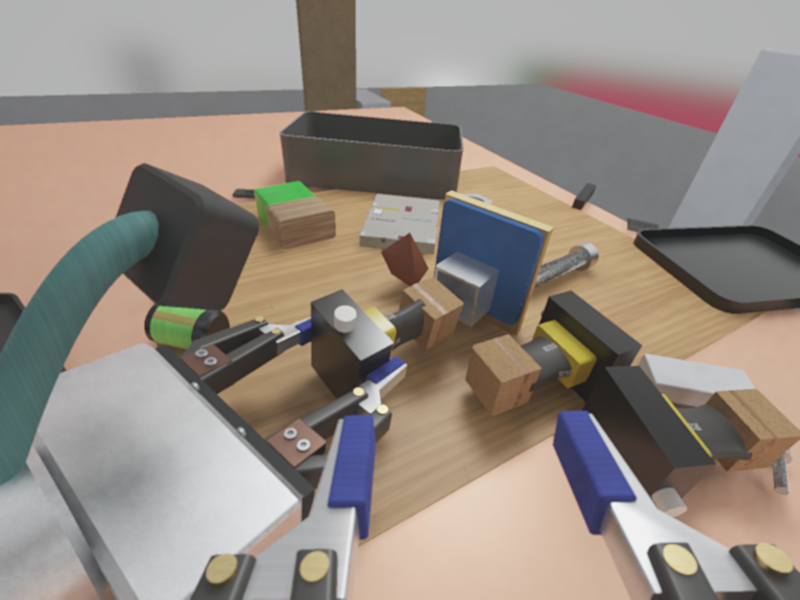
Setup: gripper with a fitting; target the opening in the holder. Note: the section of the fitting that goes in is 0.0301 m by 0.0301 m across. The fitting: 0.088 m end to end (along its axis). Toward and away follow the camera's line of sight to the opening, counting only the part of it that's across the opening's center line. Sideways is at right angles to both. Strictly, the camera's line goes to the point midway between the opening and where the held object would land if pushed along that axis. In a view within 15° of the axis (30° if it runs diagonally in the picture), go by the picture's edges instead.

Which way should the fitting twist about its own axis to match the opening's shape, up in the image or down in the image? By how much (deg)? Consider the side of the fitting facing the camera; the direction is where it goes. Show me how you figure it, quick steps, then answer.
Across its tip, its midline runs from [429, 292] to [458, 318]
Matched to the opening, that would run from [429, 295] to [458, 316]
So it's rolled about 8° down in the image
Answer: up, 8 degrees

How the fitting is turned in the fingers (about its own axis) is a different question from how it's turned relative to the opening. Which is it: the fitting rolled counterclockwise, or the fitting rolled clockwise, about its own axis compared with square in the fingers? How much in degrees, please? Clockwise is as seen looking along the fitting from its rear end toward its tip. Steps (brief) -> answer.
Across its tip, its midline runs from [429, 292] to [458, 318]
Square in the fingers, that would run from [429, 295] to [458, 316]
So it's rolled about 8° clockwise
Answer: clockwise, 8 degrees

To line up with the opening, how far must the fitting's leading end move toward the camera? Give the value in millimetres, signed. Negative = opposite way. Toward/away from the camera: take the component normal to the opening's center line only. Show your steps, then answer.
Tip at [443, 305], opening at [453, 297]
Gap along the axis ≈ 12.0 mm
Pushed straight in, it lands at [453, 297]
Its miss has a component of 0.3 px away from the camera
Scale that way ≈ 1.02 px/mm
Offset = 0.3 / 1.02 = 0.3 mm
Answer: +0.3

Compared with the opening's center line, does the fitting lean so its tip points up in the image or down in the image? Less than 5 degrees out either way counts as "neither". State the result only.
down

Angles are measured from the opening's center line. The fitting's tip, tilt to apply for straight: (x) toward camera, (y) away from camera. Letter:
y

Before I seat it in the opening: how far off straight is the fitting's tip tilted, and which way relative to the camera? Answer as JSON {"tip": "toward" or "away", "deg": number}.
{"tip": "toward", "deg": 6}

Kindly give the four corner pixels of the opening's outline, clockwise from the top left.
[437, 270], [475, 288], [468, 323], [433, 304]

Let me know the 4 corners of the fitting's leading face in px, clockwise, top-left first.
[433, 277], [463, 303], [453, 332], [425, 307]

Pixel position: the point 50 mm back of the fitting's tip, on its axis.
[386, 335]

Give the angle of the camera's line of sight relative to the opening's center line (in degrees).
44 degrees

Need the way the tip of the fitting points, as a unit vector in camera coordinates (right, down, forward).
[0.75, -0.36, 0.55]
